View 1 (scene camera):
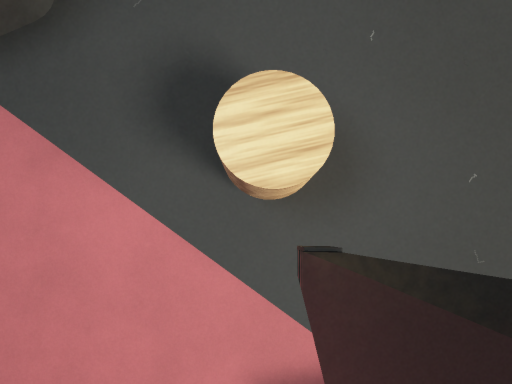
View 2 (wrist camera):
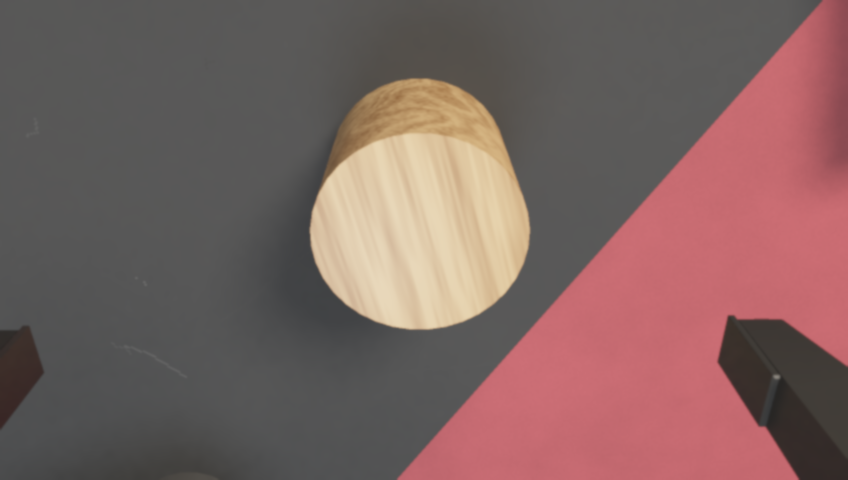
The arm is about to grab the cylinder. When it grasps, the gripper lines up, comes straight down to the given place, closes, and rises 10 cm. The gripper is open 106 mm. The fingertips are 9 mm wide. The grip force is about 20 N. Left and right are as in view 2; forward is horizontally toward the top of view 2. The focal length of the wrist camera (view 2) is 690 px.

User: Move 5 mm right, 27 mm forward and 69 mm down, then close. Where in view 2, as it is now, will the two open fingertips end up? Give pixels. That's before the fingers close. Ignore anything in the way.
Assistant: (179, 71) and (647, 65)

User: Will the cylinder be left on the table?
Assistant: Yes.

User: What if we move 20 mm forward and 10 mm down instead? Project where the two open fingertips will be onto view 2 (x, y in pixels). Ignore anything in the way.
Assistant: (36, 201) and (721, 192)

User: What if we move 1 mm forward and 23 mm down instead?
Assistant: (96, 271) and (673, 263)

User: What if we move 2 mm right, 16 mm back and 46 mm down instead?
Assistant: (165, 284) and (636, 277)

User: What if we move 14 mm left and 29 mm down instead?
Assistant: (40, 259) and (592, 251)

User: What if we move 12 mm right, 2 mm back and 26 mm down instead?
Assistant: (171, 273) and (728, 265)
